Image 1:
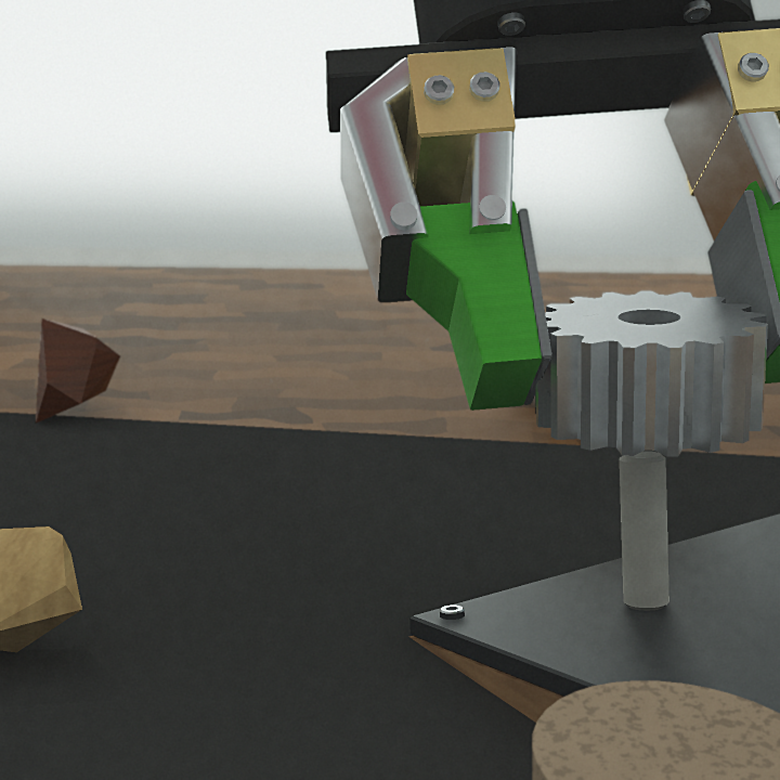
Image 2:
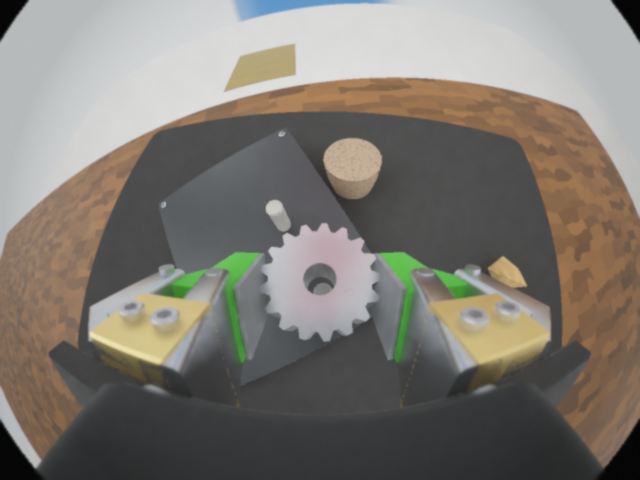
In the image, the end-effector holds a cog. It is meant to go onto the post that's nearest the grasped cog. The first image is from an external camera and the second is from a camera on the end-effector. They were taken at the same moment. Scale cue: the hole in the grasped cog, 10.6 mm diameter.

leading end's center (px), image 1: x=646, y=417
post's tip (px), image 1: x=642, y=454
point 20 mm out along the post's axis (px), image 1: x=639, y=342
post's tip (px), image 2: x=323, y=292
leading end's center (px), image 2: x=320, y=289
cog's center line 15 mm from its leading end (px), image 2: x=320, y=281
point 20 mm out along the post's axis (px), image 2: x=322, y=291
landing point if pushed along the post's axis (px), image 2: x=321, y=290
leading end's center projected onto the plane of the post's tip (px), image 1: x=647, y=455
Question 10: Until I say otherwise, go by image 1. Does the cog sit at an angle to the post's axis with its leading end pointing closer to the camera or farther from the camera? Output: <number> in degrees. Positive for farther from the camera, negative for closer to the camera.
10
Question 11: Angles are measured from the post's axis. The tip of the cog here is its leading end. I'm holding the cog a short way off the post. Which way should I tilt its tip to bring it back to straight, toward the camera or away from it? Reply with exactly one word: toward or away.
toward
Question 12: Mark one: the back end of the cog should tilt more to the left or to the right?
left
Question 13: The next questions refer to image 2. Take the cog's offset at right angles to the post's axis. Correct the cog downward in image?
Yes
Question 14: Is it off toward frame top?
Yes
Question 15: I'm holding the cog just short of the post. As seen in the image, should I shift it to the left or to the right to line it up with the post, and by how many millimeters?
To the right, 1 mm
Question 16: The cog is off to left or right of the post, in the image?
Left
